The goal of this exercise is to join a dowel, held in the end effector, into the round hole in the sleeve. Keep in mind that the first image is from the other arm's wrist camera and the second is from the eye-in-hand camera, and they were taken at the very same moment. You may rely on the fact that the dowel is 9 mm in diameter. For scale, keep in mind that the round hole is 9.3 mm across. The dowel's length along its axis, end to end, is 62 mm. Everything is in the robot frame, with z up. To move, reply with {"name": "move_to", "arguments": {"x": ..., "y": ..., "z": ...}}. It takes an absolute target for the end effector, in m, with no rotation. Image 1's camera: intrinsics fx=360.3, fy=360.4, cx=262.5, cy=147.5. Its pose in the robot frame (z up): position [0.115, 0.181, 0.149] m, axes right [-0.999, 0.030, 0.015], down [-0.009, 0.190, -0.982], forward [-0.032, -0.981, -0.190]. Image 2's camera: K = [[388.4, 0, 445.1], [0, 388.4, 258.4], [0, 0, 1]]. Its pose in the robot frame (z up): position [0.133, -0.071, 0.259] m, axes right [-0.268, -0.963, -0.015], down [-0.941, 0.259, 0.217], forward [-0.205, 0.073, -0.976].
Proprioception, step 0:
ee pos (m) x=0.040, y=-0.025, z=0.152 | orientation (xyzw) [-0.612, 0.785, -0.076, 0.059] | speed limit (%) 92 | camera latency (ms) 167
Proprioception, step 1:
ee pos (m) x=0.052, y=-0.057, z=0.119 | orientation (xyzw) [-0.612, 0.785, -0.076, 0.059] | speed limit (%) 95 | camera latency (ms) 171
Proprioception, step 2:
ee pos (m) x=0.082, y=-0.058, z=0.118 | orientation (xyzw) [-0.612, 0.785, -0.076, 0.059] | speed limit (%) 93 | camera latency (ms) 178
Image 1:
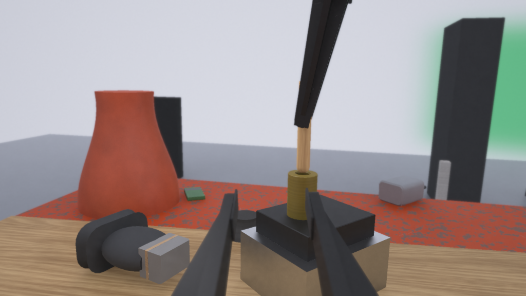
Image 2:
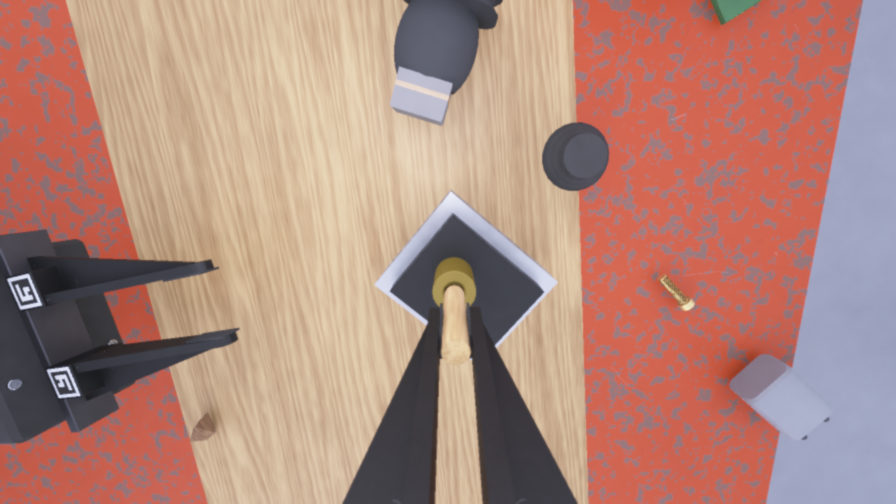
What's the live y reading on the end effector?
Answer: -0.058 m
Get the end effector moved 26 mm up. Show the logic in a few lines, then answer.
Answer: Now at x=0.082, y=-0.058, z=0.118
Move by x=0.000, y=0.000, z=0.026
x: 0.082 + 0.000 = 0.082
y: -0.058 + 0.000 = -0.058
z: 0.118 + 0.026 = 0.144
Answer: {"name": "move_to", "arguments": {"x": 0.082, "y": -0.058, "z": 0.144}}
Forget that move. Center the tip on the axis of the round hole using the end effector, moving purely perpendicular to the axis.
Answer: {"name": "move_to", "arguments": {"x": 0.082, "y": -0.058, "z": 0.118}}
